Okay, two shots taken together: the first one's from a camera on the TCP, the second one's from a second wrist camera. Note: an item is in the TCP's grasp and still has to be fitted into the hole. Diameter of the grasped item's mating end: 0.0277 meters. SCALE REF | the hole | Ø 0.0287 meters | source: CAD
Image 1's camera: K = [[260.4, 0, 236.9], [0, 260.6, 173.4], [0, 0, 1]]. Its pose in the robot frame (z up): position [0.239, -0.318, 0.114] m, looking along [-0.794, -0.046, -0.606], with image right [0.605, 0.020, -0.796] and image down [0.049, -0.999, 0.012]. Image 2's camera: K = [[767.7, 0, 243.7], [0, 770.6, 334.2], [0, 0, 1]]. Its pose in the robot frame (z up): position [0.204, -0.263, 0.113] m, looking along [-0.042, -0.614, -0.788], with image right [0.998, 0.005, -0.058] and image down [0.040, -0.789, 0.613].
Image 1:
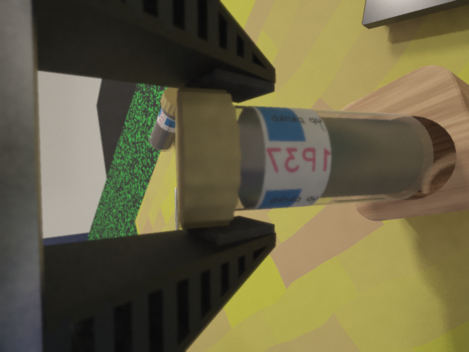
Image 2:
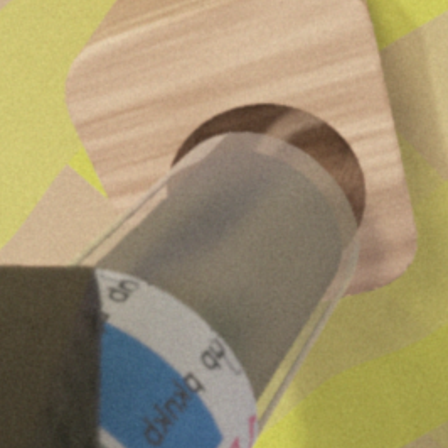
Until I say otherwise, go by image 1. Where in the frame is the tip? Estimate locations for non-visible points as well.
(393, 157)
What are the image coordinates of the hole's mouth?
(403, 158)
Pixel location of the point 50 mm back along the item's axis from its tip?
(247, 158)
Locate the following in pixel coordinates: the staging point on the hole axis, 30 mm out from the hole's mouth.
(358, 155)
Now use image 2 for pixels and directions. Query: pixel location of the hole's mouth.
(265, 200)
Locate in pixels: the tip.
(263, 227)
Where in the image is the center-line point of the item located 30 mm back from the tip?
(153, 362)
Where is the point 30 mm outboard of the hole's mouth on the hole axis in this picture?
(255, 327)
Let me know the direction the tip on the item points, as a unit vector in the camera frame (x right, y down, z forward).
[0.41, -0.58, 0.70]
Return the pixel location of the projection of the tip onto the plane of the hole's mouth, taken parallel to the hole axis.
(265, 199)
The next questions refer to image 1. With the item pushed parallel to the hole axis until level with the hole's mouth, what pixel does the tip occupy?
(403, 157)
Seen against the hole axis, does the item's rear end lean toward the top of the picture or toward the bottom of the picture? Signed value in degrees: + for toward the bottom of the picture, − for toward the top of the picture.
3
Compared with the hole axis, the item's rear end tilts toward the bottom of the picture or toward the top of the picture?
down
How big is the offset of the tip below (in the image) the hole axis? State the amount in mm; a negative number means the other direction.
-0.2
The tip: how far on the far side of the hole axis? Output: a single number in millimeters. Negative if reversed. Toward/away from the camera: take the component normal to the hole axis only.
0.0
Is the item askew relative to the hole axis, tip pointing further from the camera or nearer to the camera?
nearer
